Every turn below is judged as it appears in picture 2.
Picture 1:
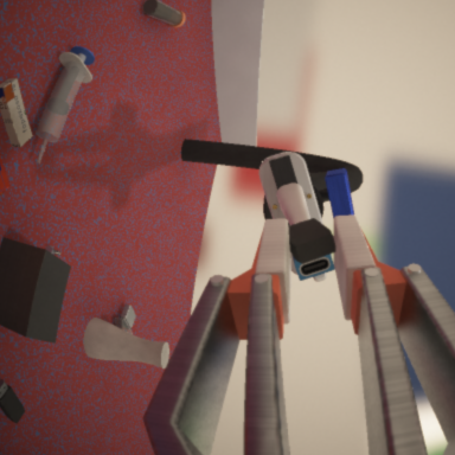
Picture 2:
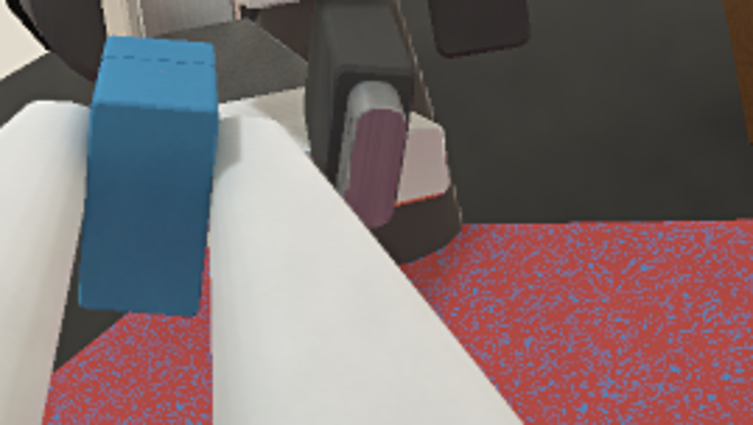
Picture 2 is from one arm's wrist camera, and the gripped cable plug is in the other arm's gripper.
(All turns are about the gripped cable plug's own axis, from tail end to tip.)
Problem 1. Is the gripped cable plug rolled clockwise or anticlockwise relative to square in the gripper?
clockwise
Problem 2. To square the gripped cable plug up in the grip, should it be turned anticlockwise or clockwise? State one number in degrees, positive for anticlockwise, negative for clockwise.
13.1
